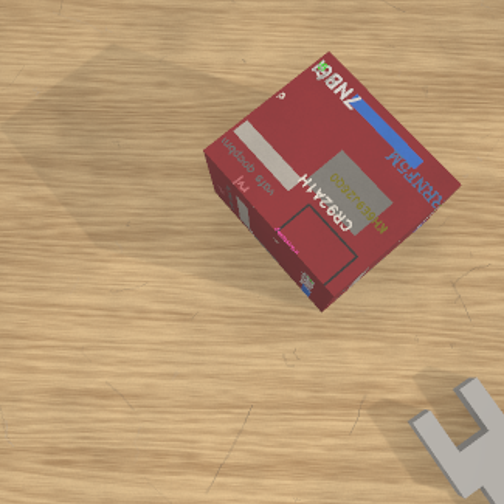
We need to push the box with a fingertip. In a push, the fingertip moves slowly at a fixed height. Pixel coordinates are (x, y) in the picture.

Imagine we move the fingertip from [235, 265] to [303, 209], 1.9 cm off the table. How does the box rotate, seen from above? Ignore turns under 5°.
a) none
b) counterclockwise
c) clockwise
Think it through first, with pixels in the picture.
In the picture, it goes mostly right.
The center of mass is at [325, 188].
The push's line passes through the center of mass.
Pushing right, through the center of mass, slides it with almost no turn.
Answer: a
